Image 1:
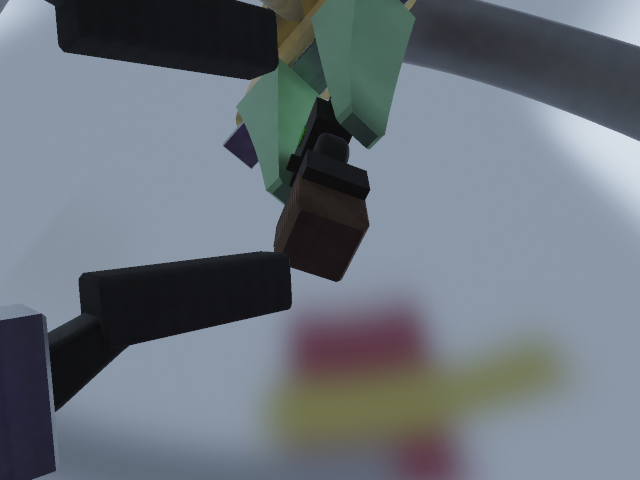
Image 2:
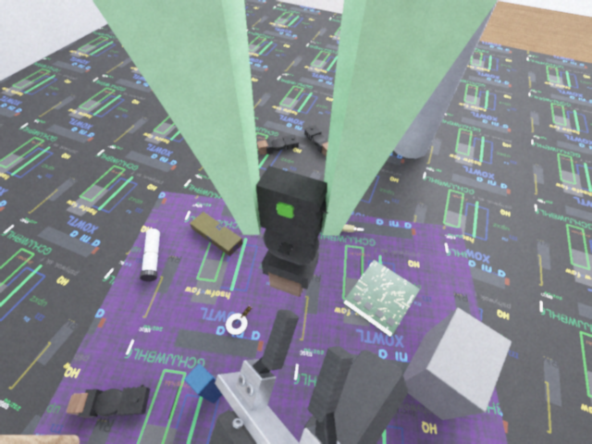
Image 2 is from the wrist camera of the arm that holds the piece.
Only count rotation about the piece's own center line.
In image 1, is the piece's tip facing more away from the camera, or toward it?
Toward
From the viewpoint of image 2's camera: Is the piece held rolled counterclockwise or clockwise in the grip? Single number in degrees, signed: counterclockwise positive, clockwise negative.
-21
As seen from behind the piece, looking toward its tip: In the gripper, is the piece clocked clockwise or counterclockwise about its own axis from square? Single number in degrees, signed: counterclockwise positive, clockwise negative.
-21
